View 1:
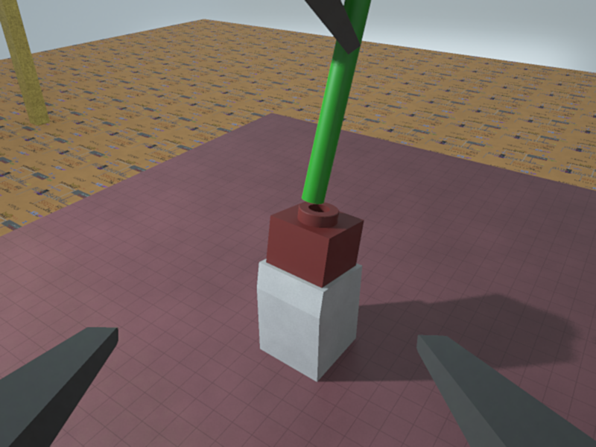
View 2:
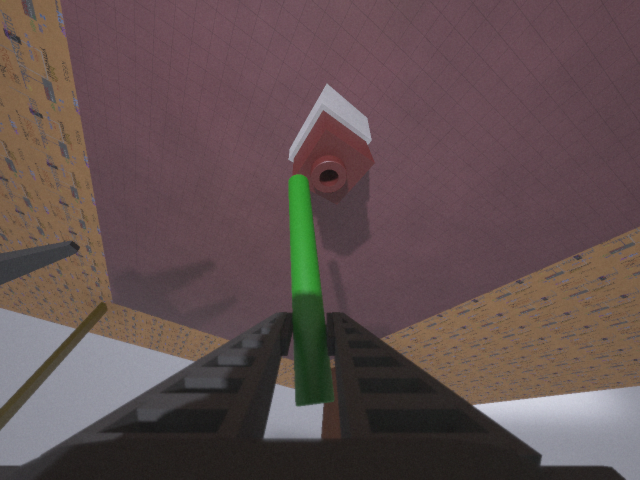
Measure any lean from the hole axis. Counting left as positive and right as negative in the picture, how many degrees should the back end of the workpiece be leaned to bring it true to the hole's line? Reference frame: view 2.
4°

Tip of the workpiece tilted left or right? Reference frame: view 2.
Left

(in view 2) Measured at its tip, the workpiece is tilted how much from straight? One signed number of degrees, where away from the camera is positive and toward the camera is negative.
-5°

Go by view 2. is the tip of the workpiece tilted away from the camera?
no

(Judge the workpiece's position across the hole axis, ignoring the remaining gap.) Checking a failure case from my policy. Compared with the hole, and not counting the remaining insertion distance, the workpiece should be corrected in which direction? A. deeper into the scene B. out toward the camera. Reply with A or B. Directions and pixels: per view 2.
A

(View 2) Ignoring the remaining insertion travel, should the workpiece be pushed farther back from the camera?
Yes.

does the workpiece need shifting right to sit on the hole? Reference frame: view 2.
yes

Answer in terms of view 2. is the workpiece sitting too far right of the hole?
no
